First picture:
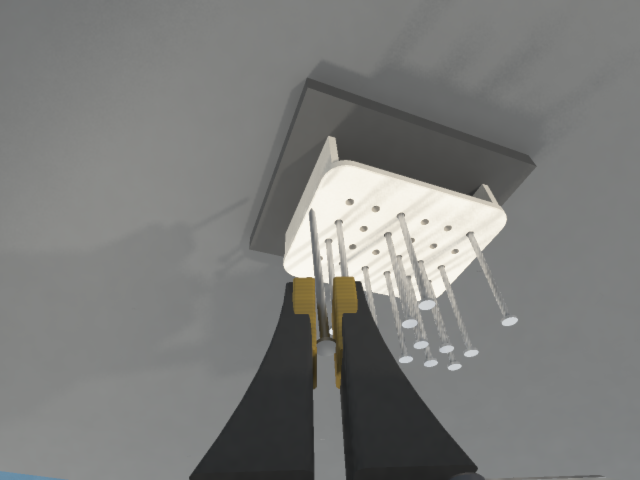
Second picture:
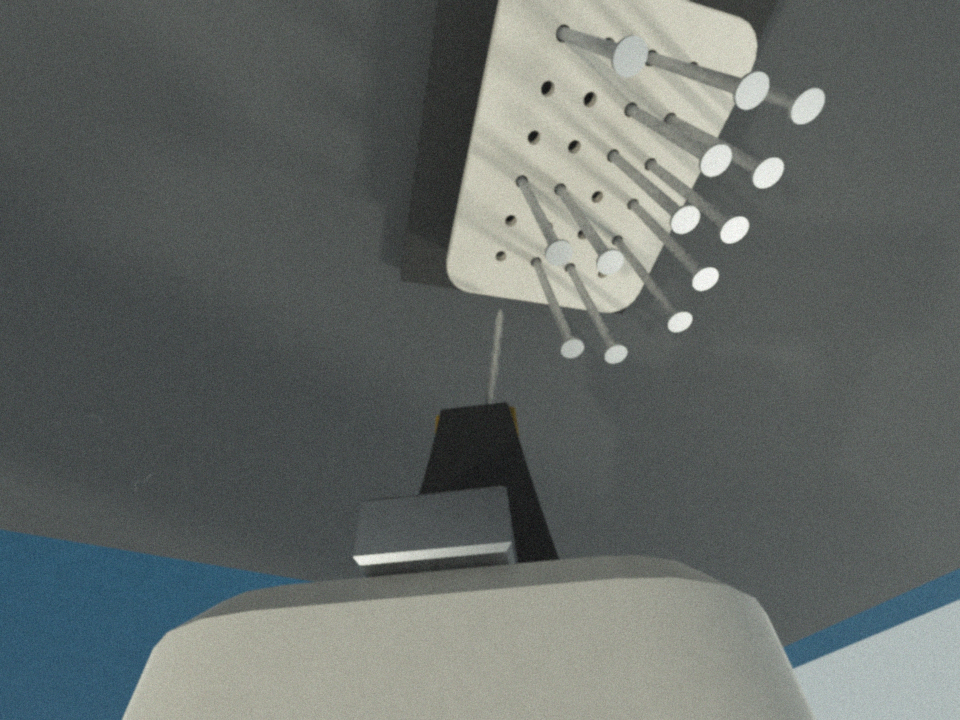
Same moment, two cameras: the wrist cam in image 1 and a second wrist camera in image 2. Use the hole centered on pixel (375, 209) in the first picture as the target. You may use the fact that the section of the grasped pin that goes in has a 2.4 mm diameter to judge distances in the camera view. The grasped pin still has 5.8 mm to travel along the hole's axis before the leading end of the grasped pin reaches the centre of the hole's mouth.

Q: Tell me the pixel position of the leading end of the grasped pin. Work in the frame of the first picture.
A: (311, 208)
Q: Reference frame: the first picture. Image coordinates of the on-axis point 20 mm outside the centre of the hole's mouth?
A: (384, 245)
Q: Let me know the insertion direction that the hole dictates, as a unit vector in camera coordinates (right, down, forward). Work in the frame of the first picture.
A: [-0.05, -0.71, 0.71]
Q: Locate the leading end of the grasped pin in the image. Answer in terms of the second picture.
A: (500, 309)
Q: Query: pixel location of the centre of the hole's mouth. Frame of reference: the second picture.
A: (510, 220)
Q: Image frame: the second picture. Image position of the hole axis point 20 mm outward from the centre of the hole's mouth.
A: (523, 252)
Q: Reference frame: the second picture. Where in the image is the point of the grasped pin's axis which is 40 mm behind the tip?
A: (490, 399)
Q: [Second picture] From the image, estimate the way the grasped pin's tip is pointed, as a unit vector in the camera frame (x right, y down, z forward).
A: [0.11, -0.64, 0.76]
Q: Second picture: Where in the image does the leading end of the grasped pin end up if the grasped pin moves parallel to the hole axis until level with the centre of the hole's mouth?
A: (498, 299)
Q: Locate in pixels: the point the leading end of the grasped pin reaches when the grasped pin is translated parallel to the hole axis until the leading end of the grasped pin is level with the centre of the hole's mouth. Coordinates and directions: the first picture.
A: (310, 198)
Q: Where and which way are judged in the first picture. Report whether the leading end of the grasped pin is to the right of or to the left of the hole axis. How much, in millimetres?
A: left, 24 mm
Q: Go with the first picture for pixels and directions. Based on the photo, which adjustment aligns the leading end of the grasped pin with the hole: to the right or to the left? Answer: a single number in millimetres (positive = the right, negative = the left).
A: 24
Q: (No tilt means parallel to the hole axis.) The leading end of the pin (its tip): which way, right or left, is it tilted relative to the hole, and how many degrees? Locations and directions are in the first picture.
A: Left, 3°
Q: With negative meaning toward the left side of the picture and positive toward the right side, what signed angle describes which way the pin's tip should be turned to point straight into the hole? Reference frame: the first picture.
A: +3°
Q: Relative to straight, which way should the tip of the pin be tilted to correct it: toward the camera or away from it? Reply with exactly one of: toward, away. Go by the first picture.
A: toward
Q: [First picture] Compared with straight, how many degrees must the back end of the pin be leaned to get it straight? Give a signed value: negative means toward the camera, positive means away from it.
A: +11°
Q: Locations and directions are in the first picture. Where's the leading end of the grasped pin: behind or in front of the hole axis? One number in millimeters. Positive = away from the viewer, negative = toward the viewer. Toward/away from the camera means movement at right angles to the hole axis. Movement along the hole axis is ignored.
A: -10
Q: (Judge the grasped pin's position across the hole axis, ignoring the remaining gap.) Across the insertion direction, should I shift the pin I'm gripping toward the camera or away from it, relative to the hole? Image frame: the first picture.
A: I should shift it away from the camera.
